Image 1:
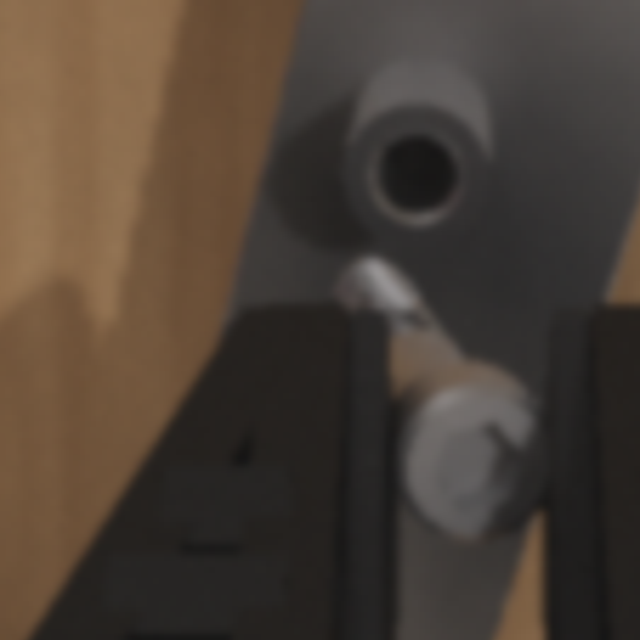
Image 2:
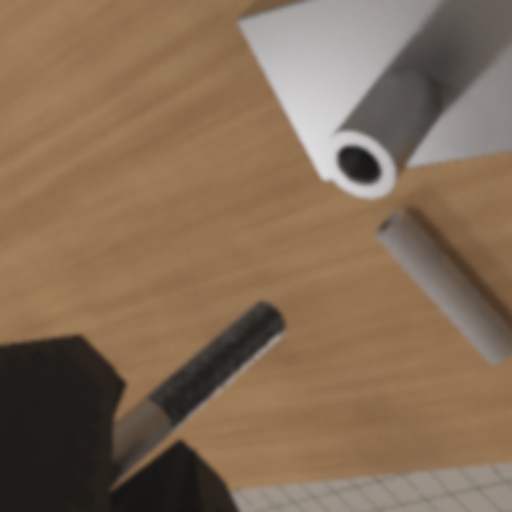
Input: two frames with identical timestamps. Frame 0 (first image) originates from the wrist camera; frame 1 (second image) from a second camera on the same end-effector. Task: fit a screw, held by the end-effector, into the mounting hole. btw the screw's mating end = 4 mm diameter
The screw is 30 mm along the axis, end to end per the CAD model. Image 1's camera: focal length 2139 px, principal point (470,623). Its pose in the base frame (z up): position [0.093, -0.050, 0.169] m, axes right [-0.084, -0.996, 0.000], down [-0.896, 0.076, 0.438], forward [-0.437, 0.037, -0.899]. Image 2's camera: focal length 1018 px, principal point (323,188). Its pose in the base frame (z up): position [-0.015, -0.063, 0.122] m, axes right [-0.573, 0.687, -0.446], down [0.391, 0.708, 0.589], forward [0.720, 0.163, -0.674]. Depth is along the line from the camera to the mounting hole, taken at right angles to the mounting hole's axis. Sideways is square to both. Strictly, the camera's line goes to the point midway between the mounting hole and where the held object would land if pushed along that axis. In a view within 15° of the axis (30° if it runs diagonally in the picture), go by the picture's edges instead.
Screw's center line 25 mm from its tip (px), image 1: (456,432)
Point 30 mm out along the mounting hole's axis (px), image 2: (217,357)
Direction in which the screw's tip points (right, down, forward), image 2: [0.60, -0.47, 0.64]

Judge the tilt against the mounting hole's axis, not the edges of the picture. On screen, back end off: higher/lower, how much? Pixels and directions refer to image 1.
Higher, 5°
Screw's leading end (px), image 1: (370,298)
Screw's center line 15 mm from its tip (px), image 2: (159,414)
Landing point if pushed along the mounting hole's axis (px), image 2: (371,176)
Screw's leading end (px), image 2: (271,316)
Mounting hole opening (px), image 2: (358,165)
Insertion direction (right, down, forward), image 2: [0.45, -0.59, 0.67]
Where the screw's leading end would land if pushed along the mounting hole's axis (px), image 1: (386,183)
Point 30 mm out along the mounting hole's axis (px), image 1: (402,334)

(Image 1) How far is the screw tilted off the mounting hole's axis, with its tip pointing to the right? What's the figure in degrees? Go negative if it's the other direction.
-10

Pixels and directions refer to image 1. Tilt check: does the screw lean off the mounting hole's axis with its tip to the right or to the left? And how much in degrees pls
Left, 10°

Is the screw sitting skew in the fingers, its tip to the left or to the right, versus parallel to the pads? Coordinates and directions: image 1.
Left
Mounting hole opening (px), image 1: (417,176)

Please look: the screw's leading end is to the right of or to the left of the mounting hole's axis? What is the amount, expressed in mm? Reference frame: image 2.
Right, 1.9 mm

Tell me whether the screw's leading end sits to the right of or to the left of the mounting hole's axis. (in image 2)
Right
